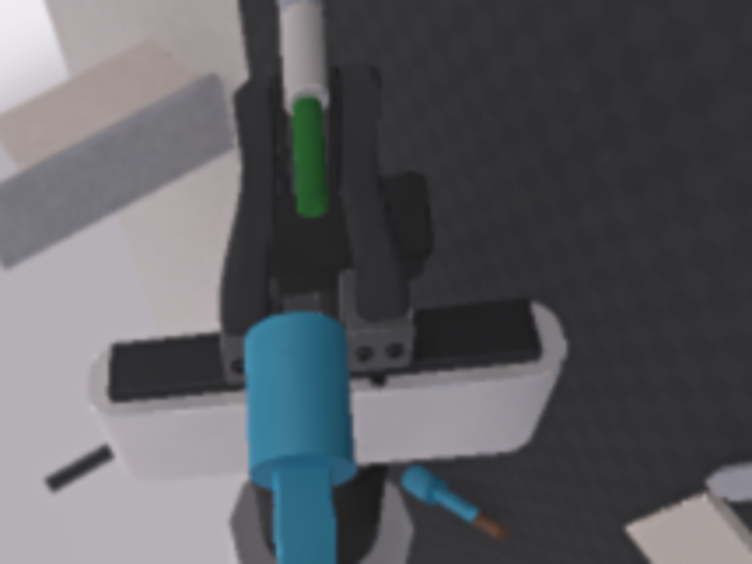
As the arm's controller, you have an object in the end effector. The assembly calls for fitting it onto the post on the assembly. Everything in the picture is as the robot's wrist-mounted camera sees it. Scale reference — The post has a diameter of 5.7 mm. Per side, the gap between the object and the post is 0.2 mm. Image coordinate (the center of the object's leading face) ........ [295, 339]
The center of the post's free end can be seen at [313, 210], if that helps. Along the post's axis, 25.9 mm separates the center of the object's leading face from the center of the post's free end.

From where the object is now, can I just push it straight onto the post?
No. Shift the object 4 mm right. Then guide it straight on.
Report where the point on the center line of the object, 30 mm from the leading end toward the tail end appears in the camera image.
[303, 507]
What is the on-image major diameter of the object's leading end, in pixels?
102 px
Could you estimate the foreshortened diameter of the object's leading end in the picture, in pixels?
51 px
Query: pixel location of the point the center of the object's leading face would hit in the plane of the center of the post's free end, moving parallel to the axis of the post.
[289, 211]
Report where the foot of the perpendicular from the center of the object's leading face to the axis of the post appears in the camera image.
[321, 338]
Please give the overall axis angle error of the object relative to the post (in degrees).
0 degrees
